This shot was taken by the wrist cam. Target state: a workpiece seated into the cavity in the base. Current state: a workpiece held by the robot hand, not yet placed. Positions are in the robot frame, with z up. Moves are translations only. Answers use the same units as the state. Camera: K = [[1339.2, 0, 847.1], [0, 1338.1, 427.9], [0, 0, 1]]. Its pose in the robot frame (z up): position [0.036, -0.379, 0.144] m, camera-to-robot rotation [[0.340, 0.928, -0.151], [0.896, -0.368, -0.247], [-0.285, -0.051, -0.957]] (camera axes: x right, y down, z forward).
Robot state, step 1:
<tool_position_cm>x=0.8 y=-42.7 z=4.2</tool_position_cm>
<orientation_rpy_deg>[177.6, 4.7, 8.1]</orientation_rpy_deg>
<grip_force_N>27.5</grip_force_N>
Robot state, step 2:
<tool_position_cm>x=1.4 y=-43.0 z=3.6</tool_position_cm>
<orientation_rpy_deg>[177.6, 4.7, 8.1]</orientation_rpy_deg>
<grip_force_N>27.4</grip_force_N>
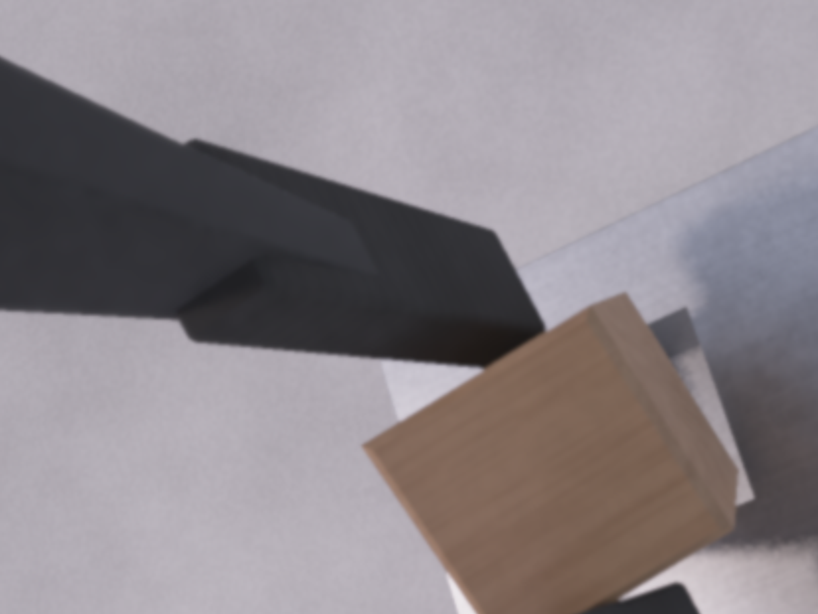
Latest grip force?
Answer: 27.4 N
